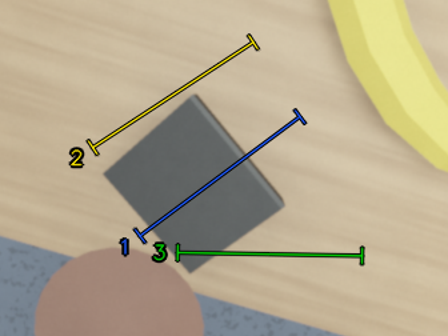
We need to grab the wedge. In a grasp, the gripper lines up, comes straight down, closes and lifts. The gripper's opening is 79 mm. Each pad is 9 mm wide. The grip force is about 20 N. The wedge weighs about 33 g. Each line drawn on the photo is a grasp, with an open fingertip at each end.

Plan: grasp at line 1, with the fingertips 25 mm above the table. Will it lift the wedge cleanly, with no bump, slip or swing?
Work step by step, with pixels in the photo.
Open fingertips: (140, 235) and (299, 116)
Way in: clear.
Between the pads: nothing. They close 4 mm short of it.
Answer: No.
